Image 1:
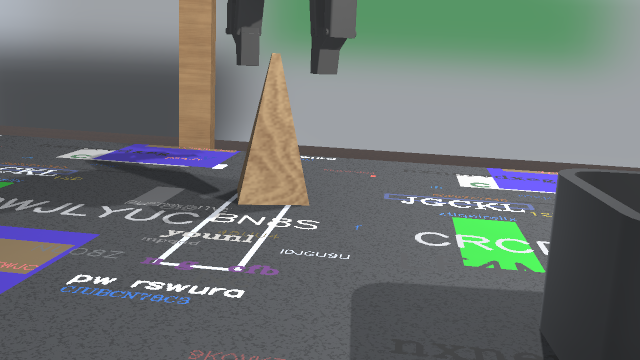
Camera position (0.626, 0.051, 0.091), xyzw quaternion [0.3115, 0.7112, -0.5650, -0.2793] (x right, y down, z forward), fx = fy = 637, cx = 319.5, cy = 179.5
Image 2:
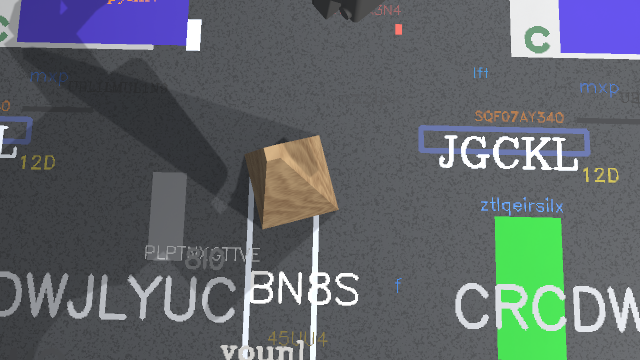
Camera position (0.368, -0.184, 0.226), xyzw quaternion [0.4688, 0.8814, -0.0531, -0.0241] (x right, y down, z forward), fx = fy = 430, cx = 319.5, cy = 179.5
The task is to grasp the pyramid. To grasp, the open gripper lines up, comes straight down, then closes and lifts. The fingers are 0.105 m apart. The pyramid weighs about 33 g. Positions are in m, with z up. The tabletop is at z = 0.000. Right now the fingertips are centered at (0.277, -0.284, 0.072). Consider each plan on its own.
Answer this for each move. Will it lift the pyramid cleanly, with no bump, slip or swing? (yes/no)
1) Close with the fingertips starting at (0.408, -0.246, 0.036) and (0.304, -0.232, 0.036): no
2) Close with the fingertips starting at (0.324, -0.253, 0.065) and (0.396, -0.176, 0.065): yes
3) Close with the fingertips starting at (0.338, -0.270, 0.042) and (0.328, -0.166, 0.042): no
